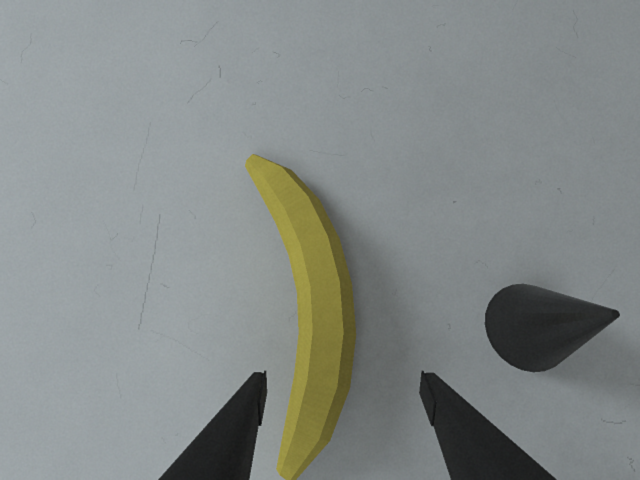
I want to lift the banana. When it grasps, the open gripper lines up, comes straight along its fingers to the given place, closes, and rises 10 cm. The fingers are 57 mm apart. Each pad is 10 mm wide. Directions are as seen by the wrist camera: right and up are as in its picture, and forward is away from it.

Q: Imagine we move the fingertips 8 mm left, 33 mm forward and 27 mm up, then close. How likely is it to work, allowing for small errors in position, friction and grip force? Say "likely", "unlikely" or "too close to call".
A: too close to call

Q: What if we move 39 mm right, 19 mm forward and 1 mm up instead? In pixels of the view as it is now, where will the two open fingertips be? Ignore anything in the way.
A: [365, 362] and [499, 362]

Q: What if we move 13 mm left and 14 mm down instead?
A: [230, 419] and [383, 419]

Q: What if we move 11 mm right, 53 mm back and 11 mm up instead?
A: [284, 419] and [527, 419]
